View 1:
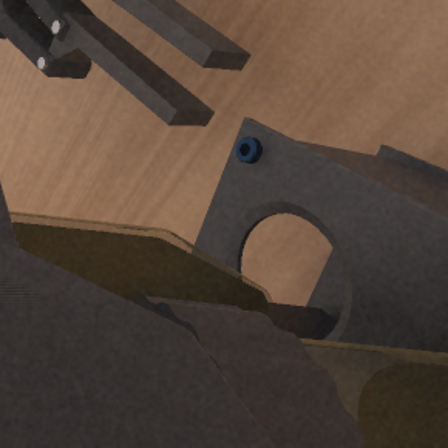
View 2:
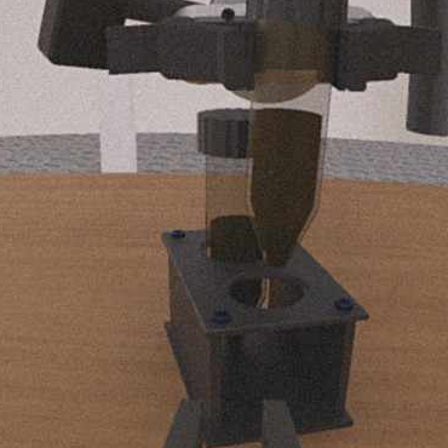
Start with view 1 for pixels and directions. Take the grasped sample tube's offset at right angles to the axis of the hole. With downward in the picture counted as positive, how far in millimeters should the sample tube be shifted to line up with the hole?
-5.0 mm
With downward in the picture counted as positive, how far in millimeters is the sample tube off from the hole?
+5.0 mm
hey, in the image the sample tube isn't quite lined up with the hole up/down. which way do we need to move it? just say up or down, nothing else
up
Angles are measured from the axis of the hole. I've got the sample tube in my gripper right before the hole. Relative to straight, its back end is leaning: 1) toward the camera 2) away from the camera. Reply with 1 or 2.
2
